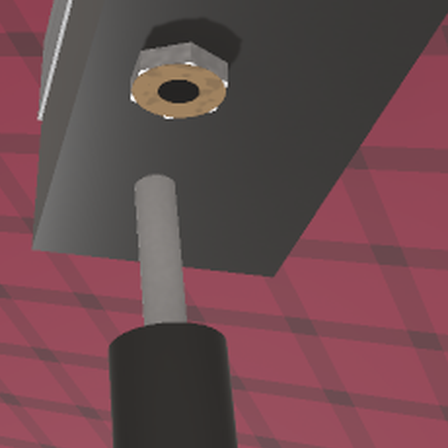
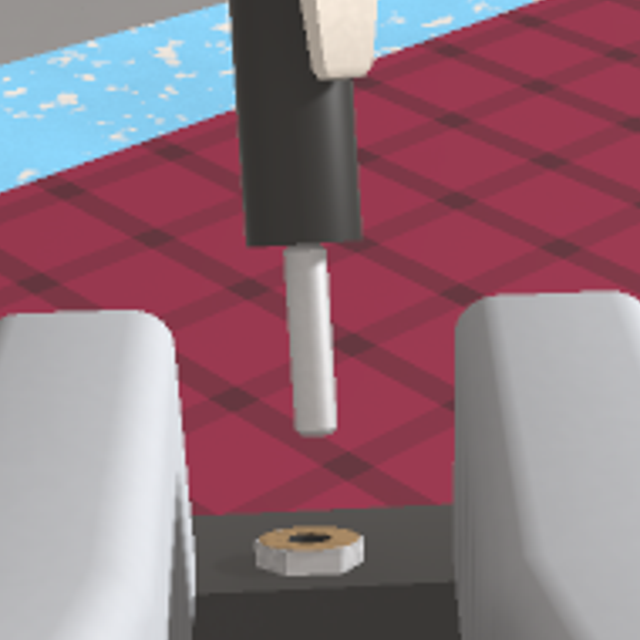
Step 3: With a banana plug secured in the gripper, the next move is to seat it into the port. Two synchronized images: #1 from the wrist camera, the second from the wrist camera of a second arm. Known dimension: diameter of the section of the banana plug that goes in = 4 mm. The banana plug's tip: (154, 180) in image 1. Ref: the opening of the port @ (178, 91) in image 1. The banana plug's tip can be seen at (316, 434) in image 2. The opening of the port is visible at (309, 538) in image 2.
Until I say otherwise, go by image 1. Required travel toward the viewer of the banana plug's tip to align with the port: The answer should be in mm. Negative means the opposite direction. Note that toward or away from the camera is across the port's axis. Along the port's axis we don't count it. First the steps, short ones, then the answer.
Image 1: tip at (154, 180), port at (178, 91)
Image 2: tip at (316, 434), port at (309, 538)
Let g be the gap along the axis, d the offset away from image 1's camera, and s the offset to the right in image 1
s ≈ -2.3 mm
In image 1 it looks 8.9 mm out along the axis: 0.82 g + 0.57 d + 0.01 s = 8.9
In image 2 it looks 1.0 mm across the axis (right is positive): 0.96 d - 0.29 s = 1.0
Solving: g = 10.6 mm, d = 0.3 mm
=> 0.3
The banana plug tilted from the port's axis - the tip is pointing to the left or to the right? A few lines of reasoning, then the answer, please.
Tip at (154, 180)
20 mm back along its center line: (169, 368)
If it were straight, that would be at (149, 369)
The difference has a component of 19.1 px to the right
At about 10.98 px/mm, that's 19.1 / 10.98 = 1.7 mm
Its back end leans asin(1.7 / 20) = 5° that way, so its tip points to the left
=> left
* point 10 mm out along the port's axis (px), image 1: (177, 174)
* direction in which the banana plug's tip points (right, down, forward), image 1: [-0.07, -0.84, 0.54]
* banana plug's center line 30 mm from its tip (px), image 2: (295, 113)
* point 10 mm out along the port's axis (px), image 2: (306, 437)
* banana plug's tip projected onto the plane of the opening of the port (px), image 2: (319, 543)
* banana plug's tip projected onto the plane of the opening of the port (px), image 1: (156, 92)
